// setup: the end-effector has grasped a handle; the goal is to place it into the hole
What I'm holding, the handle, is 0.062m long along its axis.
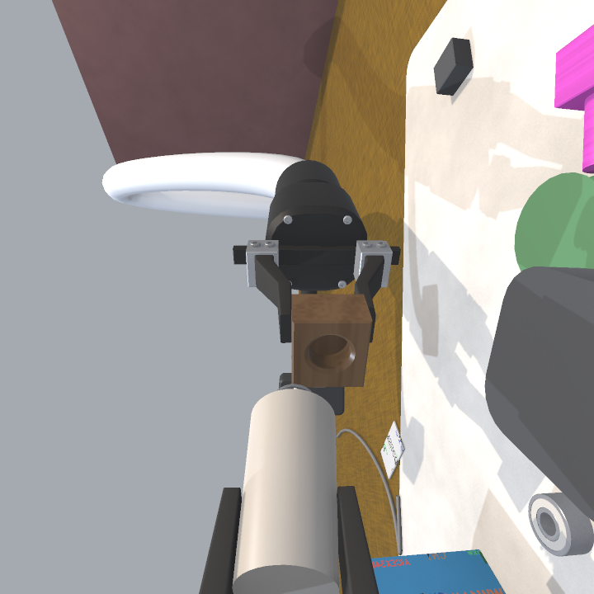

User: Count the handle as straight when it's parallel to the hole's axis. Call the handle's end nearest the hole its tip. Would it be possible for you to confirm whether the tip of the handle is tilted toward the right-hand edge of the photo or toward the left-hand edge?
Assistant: It is tilted toward the right-hand edge.
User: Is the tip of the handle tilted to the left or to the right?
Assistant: The tip is tilted to the right.
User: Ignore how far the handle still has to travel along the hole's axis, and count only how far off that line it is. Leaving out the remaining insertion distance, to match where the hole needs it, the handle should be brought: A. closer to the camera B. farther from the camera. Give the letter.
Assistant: A
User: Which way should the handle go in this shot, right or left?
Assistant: It should go right.
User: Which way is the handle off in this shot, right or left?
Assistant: It's off to the left.
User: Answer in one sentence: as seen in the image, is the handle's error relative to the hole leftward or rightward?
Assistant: Its error is leftward.
